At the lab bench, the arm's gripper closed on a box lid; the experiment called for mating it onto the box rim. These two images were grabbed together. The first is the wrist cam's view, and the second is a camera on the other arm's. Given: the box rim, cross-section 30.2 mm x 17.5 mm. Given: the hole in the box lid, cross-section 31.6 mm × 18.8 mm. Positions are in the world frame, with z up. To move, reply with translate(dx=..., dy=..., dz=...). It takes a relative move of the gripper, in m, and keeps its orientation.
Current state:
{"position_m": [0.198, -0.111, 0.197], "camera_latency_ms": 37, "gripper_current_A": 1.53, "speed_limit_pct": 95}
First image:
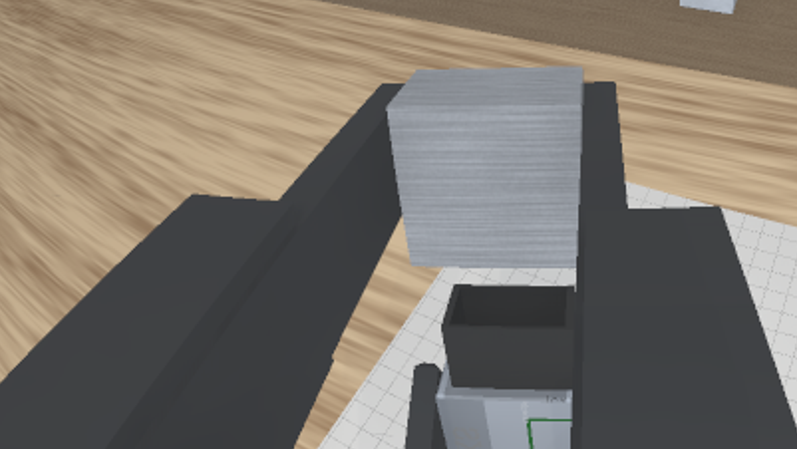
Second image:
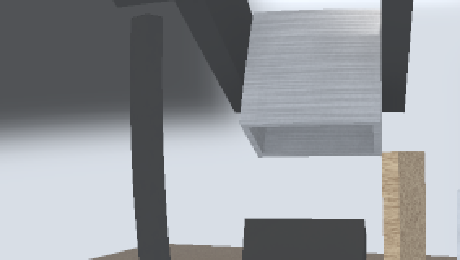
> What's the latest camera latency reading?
37 ms
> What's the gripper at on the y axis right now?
-0.111 m
